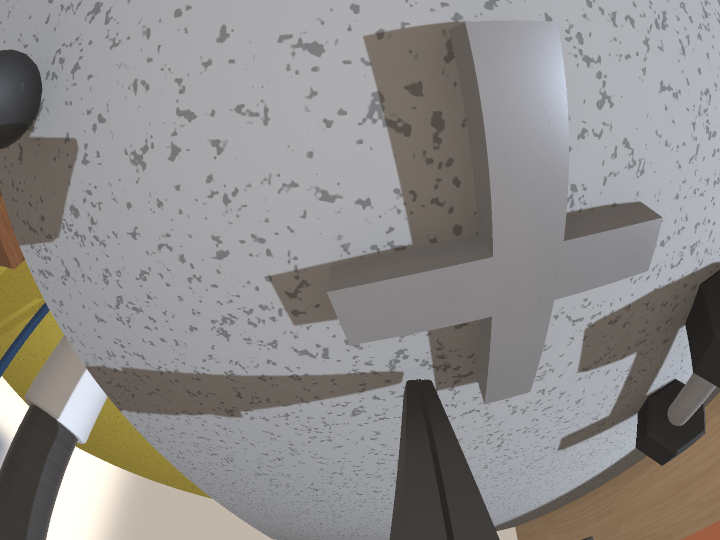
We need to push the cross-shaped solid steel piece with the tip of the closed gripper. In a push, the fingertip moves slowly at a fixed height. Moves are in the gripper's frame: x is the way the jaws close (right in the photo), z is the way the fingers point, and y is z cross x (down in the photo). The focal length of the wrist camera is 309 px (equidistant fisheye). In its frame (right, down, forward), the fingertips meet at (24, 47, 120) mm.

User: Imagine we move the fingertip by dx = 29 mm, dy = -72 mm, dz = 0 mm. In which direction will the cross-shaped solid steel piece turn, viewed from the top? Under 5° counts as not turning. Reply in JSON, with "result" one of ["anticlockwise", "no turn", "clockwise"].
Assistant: {"result": "no turn"}

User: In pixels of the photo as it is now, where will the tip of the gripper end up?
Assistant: (545, 231)

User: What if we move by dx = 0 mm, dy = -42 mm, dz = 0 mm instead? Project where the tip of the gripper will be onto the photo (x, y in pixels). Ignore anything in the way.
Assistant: (436, 309)

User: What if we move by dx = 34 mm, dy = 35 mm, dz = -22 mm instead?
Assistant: (477, 455)

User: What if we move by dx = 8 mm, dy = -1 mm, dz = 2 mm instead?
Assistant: (434, 379)

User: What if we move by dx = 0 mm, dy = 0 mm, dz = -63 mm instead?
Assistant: (435, 537)

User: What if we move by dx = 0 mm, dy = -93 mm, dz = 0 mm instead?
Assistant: (467, 150)
